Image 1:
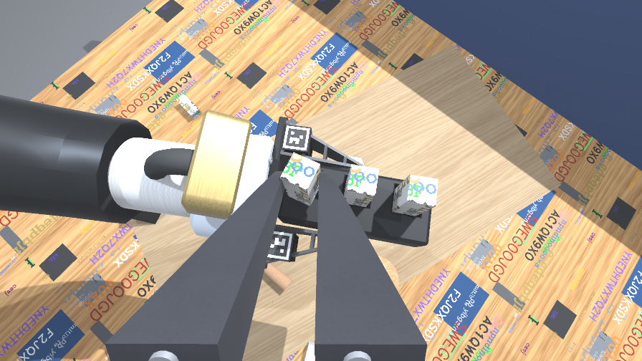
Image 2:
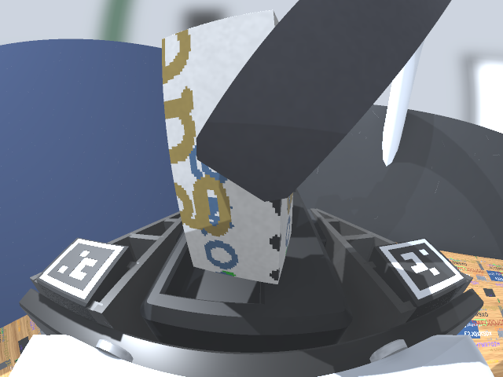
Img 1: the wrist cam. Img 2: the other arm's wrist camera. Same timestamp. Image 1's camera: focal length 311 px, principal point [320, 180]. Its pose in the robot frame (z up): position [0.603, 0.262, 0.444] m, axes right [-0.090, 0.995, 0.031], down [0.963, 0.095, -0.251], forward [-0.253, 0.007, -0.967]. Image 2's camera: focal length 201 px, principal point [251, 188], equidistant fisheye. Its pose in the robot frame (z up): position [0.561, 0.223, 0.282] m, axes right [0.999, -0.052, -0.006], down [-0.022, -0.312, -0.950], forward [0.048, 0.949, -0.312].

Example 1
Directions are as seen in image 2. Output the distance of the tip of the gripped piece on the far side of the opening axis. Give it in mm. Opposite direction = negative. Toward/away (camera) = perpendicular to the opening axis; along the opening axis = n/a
-1.2
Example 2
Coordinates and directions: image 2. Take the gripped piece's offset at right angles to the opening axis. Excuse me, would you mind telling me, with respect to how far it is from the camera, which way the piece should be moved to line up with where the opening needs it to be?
Farther from the camera
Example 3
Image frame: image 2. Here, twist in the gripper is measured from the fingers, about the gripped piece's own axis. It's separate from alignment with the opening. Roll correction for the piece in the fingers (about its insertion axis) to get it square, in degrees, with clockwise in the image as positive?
-25°
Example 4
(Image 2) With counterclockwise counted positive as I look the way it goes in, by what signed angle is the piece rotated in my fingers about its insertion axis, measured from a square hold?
-25°
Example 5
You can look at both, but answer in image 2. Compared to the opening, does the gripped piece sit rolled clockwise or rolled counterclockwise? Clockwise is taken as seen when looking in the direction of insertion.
Clockwise
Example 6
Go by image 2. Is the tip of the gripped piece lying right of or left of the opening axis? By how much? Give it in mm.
6.0 mm right
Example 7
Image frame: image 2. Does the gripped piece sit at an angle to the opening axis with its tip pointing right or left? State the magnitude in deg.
3° right
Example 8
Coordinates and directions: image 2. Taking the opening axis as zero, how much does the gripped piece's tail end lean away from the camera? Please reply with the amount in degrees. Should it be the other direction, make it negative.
-1
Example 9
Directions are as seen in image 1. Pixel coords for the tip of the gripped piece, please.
[304, 190]
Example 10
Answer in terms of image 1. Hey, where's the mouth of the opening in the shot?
[307, 182]
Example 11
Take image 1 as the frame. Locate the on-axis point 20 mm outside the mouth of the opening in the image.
[305, 174]
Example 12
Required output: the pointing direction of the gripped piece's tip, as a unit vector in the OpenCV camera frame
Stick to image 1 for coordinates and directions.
[0.01, 0.30, 0.95]
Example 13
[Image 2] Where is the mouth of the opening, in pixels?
[217, 265]
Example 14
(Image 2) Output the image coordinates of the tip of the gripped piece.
[246, 249]
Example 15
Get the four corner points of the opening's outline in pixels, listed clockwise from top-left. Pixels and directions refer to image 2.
[190, 239], [260, 243], [260, 301], [163, 291]
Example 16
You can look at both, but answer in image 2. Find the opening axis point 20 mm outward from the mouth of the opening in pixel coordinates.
[209, 171]
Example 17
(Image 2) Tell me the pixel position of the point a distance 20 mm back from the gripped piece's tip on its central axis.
[239, 142]
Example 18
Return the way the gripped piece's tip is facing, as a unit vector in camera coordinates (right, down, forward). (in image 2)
[0.05, 0.93, 0.36]
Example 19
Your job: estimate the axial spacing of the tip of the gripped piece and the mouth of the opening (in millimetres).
4.9
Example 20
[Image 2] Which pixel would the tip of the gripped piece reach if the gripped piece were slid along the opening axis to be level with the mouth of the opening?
[247, 268]
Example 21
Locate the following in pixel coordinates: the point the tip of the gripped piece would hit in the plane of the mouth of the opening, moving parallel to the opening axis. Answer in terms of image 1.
[305, 192]
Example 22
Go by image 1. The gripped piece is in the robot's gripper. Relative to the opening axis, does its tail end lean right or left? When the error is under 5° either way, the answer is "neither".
neither
